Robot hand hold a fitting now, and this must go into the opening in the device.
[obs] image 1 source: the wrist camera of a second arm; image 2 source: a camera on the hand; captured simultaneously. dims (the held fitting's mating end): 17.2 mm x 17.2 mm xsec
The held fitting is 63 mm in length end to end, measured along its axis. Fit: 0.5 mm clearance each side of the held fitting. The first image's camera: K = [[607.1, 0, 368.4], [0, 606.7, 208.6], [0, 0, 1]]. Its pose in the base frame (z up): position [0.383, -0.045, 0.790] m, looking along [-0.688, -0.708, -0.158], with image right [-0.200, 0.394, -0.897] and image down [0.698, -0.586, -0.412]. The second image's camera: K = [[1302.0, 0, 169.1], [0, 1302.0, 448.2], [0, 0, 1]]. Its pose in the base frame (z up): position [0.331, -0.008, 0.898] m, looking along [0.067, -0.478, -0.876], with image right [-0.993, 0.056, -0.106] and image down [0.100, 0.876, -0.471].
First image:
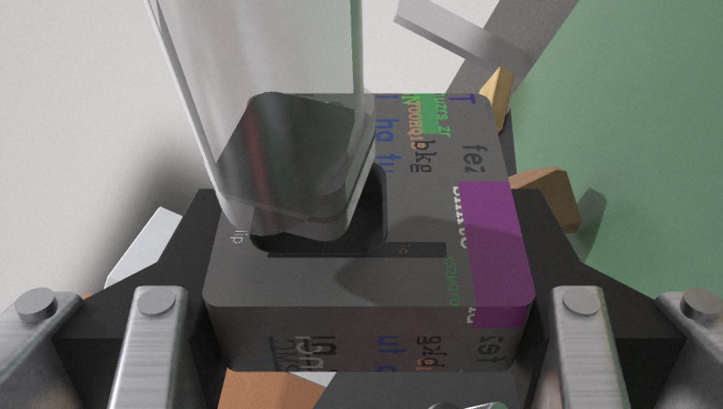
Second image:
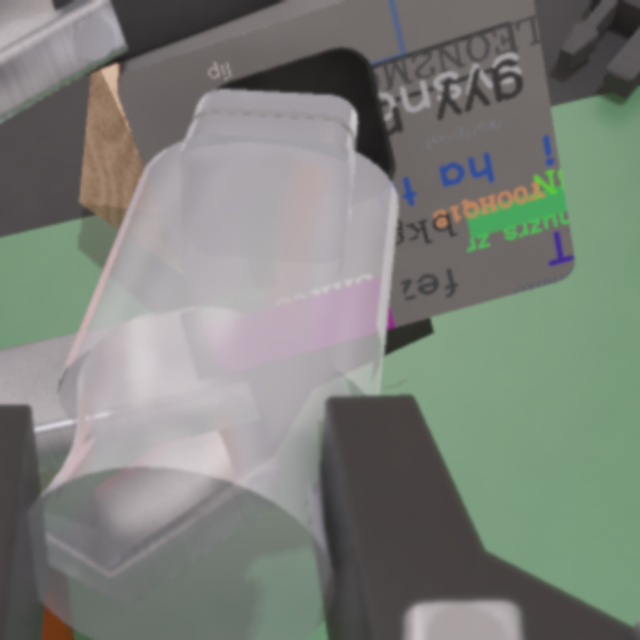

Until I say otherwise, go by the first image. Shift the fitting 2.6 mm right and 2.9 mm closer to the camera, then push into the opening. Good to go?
No. That move goes the wrong way. Swing the fitting's back end 11° farther from the camera, pivoting on its leading end. Twist it 17° counterclockwise, as seen from its back end. Shift the fitting 2.6 mm right and 2.9 mm farther from the camera. Then guide it straight in.
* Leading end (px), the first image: (300, 179)
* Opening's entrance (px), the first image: (321, 203)
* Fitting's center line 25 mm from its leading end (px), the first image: (275, 31)
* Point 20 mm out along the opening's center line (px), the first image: (312, 87)
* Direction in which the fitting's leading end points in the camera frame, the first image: [0.00, 0.55, 0.84]
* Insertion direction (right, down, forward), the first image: [0.00, 0.70, 0.71]
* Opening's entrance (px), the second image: (302, 141)
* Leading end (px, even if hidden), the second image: (275, 162)
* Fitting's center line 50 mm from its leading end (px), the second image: (201, 460)
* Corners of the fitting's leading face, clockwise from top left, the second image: (201, 88), (355, 97), (345, 231), (203, 221)
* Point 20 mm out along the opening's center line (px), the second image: (319, 224)
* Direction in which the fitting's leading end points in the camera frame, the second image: [0.18, -0.65, 0.74]
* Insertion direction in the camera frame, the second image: [-0.01, -0.61, 0.79]
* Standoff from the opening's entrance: 7.6 mm
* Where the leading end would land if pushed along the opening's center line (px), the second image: (270, 133)
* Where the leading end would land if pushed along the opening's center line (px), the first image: (304, 218)
